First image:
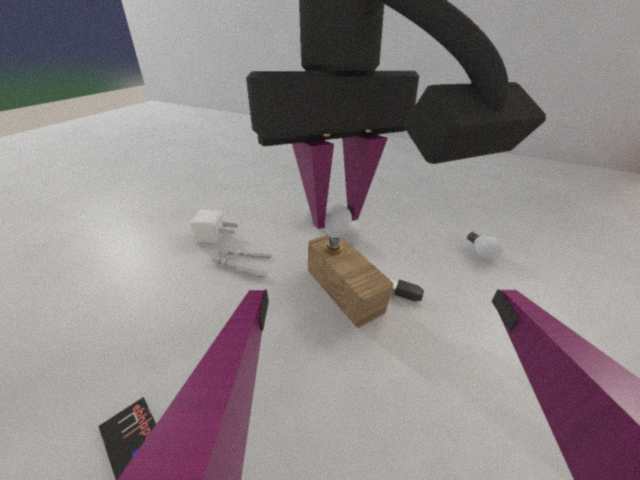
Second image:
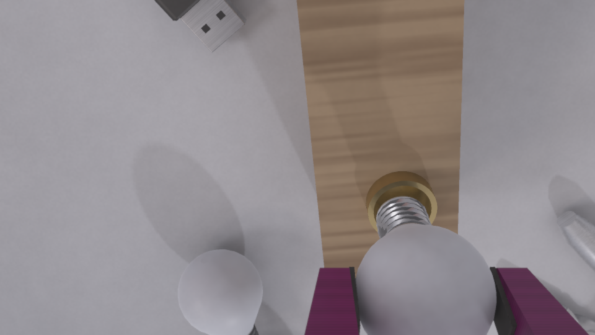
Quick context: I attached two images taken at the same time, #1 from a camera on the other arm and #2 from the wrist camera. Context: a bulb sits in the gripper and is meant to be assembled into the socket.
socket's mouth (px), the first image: [333, 246]
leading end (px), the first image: [333, 244]
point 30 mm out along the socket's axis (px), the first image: [336, 218]
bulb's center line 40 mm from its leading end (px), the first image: [337, 206]
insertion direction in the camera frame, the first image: [-0.05, 0.80, 0.60]
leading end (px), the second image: [400, 216]
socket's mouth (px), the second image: [402, 210]
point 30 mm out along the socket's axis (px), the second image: [427, 295]
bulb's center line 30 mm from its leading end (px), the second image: [426, 303]
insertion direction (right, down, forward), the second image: [0.00, -0.47, 0.88]
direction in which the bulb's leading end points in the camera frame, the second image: [0.00, -0.46, 0.89]
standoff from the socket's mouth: 1.8 mm
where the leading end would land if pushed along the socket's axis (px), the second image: [399, 212]
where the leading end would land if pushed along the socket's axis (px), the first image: [333, 245]

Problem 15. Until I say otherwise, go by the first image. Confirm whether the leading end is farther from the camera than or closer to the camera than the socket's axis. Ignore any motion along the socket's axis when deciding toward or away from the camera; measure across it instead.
farther

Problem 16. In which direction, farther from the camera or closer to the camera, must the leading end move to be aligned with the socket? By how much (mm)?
closer, 0.7 mm

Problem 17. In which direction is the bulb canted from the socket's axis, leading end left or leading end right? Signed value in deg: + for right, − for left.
0.0
